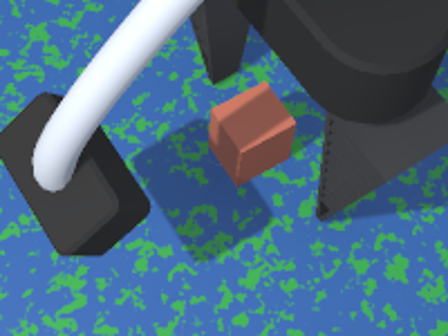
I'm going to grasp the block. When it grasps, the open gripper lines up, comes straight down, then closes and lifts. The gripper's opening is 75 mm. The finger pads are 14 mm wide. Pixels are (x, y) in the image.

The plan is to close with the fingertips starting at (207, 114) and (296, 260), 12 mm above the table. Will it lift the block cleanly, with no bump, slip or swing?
Yes
